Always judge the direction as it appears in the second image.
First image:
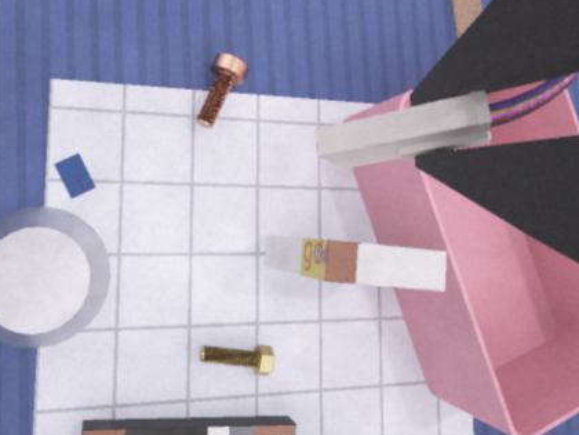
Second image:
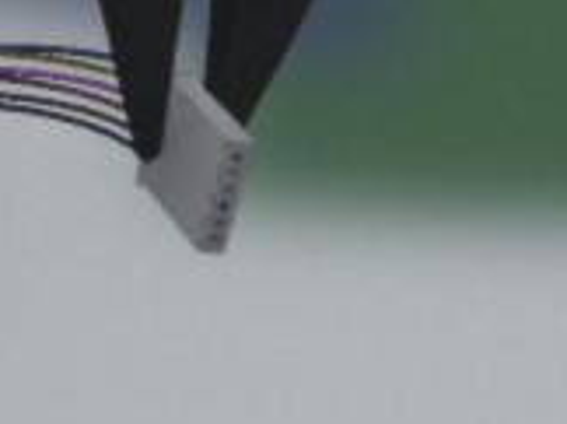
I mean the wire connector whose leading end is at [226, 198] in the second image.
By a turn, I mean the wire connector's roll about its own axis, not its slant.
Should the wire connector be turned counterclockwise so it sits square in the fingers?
No
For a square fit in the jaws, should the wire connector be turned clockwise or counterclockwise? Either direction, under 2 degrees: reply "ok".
Clockwise
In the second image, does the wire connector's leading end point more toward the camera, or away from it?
Toward
